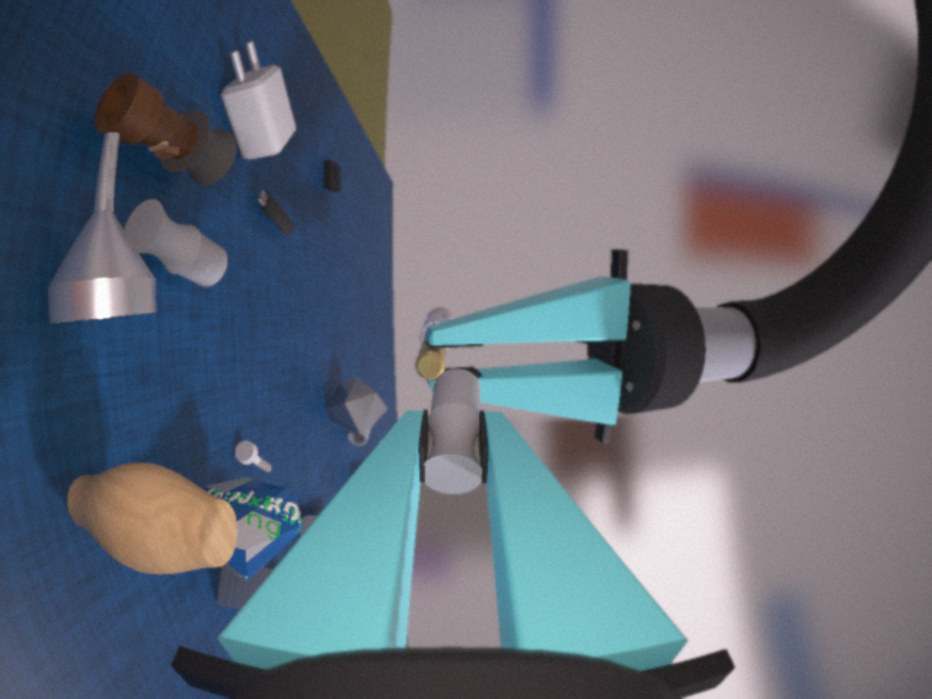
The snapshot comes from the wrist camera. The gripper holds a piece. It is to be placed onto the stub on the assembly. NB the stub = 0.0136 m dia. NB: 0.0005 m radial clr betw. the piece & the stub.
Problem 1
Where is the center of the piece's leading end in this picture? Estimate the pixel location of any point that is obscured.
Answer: (457, 387)
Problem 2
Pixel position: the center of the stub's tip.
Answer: (429, 366)
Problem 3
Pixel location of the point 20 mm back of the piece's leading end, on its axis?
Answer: (455, 419)
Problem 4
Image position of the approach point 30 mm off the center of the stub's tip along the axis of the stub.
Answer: (425, 388)
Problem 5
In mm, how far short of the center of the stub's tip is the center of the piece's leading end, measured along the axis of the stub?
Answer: 14.5 mm
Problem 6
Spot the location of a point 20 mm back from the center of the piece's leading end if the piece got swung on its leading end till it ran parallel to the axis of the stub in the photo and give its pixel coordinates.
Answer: (457, 404)
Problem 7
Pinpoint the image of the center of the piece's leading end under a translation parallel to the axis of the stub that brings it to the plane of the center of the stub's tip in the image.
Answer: (457, 376)
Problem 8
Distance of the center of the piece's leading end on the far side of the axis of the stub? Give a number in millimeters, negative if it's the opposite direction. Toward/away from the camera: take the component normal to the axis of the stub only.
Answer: 3.5
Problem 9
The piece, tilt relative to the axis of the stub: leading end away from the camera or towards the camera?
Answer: towards
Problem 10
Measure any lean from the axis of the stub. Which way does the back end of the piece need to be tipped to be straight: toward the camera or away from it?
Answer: The back end needs to be tipped toward the camera.
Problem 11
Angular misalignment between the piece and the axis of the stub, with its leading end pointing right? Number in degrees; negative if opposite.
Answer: 0.5
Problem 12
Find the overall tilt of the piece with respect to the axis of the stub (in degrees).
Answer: 19.9
